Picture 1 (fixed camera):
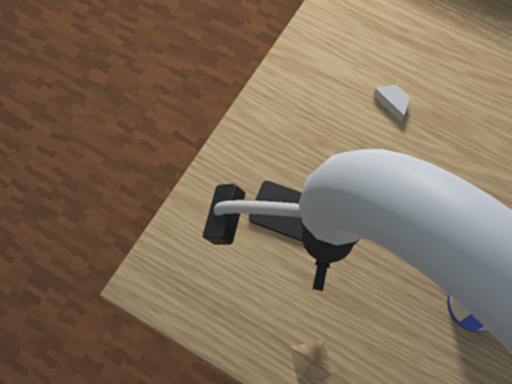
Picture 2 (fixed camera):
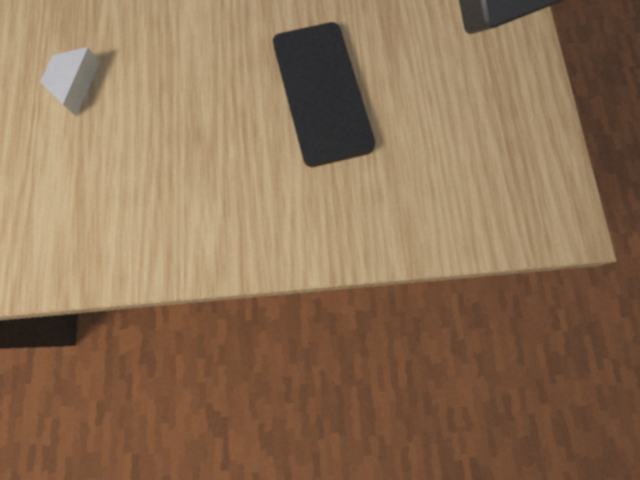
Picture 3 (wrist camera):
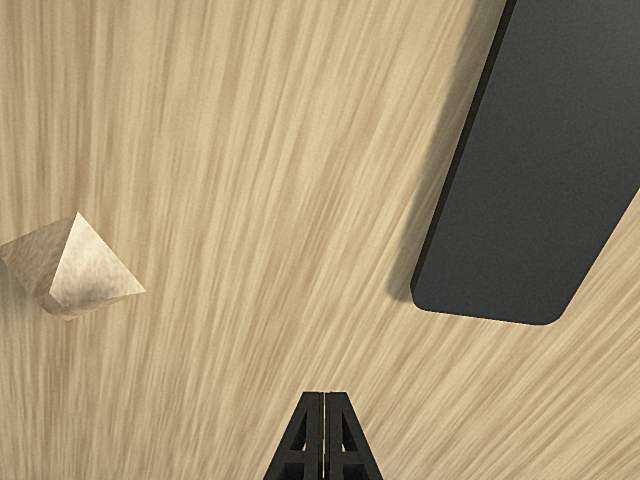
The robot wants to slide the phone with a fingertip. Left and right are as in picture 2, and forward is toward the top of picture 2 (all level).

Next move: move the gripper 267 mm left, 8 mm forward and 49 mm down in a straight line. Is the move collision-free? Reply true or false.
true
